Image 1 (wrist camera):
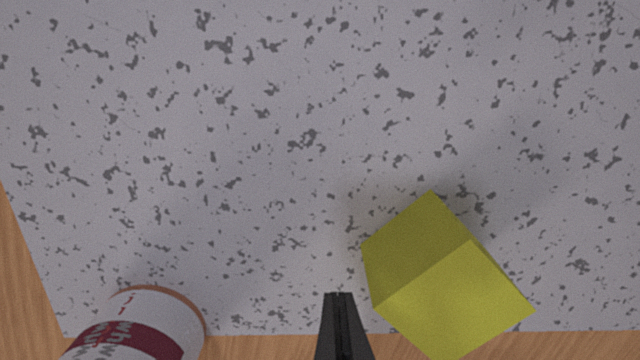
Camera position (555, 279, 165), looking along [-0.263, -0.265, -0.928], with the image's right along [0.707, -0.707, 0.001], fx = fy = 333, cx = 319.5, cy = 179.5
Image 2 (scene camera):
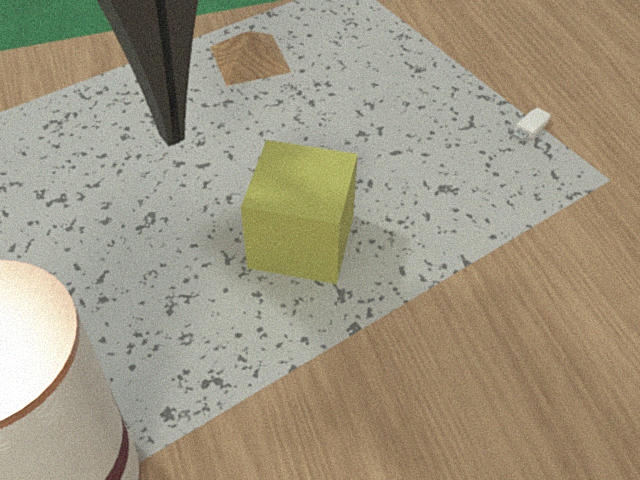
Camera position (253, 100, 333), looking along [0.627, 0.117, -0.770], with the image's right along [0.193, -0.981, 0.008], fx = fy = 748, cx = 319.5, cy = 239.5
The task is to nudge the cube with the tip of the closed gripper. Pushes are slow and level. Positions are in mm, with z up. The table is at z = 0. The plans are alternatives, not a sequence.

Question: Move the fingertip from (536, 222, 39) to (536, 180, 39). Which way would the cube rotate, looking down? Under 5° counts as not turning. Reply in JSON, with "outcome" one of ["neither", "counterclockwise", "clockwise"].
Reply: {"outcome": "clockwise"}

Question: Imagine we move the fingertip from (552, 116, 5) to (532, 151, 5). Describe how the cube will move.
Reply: It slides, and turns counterclockwise by about 15° (seen from above).

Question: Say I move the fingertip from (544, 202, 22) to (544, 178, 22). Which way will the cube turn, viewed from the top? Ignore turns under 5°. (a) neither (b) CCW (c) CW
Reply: c

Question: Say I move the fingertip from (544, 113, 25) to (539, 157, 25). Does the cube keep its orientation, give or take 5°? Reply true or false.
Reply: false

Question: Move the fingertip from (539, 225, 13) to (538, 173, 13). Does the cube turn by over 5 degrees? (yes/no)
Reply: yes

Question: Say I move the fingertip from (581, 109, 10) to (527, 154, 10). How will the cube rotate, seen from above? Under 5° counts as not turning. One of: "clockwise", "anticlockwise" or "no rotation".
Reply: clockwise

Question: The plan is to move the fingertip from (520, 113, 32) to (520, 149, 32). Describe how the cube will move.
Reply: It slides along with almost no turn.

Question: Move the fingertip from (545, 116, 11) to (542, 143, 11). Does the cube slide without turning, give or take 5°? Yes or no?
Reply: No

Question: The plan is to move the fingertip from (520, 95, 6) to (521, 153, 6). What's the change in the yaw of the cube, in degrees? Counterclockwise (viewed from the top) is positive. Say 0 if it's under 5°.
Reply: 0

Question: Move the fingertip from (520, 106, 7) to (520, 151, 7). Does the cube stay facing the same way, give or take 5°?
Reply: Yes.
